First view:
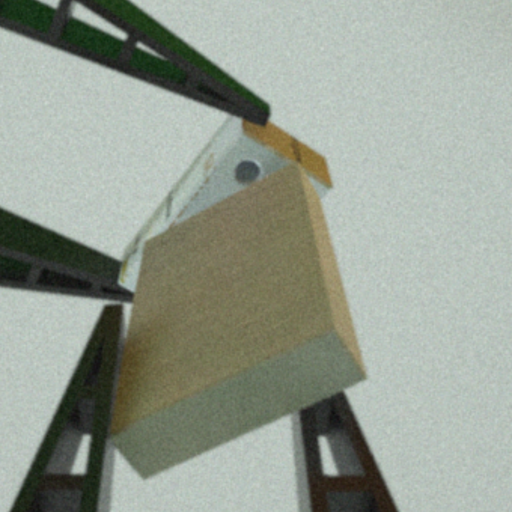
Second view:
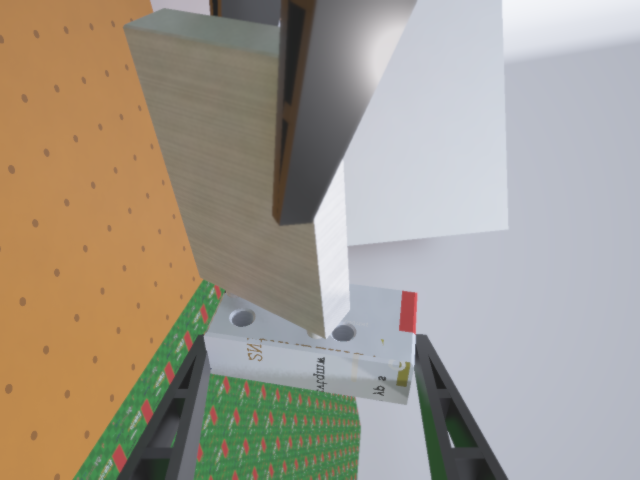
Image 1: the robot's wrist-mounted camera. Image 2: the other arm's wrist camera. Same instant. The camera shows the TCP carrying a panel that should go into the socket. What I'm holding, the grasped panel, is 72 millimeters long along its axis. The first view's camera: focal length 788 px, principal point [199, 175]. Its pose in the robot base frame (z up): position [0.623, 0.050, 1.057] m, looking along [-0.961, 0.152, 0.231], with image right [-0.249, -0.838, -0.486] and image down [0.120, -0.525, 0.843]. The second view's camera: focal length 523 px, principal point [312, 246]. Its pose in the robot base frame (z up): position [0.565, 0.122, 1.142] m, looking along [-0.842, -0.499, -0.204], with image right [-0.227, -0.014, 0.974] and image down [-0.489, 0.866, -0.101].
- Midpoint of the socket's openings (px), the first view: [214, 212]
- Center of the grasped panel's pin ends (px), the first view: [230, 206]
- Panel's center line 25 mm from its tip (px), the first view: [231, 258]
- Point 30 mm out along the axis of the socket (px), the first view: [214, 287]
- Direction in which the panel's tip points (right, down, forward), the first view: [0.03, -0.39, 0.92]
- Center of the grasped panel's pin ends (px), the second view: [274, 311]
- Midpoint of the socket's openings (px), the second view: [291, 324]
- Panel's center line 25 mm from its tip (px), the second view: [261, 238]
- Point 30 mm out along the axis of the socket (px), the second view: [289, 232]
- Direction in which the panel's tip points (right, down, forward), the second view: [0.08, 0.75, 0.66]
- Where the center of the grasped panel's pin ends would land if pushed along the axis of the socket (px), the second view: [275, 318]
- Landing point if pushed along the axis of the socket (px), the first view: [230, 200]

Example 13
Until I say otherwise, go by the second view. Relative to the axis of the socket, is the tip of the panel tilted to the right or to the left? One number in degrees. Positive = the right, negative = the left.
5

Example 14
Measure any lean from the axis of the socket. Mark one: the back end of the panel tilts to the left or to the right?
left

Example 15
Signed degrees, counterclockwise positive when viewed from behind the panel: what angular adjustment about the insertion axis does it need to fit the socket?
+24

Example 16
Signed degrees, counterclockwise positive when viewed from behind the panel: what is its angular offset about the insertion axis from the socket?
-24

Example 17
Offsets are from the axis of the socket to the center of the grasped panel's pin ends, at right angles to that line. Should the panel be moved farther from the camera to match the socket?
No

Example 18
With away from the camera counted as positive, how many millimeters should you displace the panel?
-2 mm

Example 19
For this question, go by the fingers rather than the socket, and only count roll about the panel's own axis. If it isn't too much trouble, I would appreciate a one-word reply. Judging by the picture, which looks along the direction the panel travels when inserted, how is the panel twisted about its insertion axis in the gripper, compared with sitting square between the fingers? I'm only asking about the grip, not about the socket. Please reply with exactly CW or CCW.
CCW

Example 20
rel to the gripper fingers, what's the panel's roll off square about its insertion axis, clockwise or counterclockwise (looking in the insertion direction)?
counterclockwise

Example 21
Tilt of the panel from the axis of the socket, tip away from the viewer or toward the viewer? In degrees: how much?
3° away

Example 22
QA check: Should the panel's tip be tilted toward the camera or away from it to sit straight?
The tip should be tilted 3° toward the camera.
